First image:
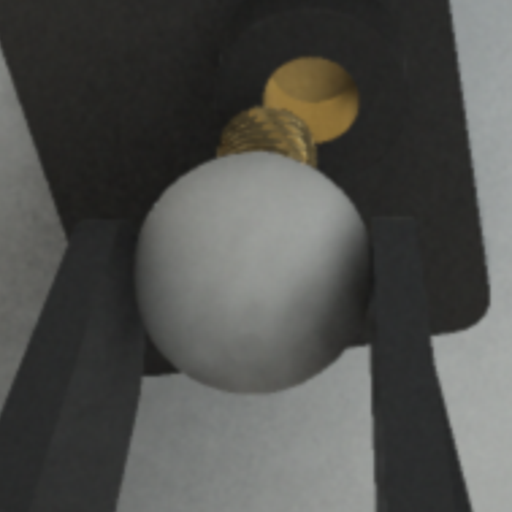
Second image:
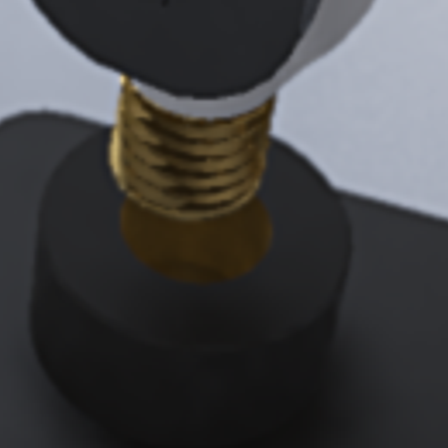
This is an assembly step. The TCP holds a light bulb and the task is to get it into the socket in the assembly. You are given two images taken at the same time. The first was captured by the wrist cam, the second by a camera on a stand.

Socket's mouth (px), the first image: [311, 100]
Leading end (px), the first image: [267, 147]
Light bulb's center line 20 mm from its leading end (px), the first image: [258, 237]
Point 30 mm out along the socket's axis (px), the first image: [306, 224]
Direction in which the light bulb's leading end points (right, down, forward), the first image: [-0.02, -0.47, 0.88]
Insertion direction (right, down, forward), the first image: [-0.02, -0.47, 0.88]
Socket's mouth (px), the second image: [196, 224]
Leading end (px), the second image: [186, 167]
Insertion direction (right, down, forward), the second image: [-0.06, 0.71, 0.70]
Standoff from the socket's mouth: 12.1 mm
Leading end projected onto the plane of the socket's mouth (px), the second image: [171, 267]
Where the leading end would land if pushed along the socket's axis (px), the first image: [272, 102]

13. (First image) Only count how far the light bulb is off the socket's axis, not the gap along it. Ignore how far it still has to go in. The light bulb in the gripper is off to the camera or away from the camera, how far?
Away from the camera, 0.7 mm.

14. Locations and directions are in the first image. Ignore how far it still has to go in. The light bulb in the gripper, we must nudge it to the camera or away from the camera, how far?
To the camera, 0.7 mm.

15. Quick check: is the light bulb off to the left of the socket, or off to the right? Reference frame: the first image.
It's off to the left.

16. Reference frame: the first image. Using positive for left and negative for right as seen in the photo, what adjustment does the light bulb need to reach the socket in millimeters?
-5.1 mm
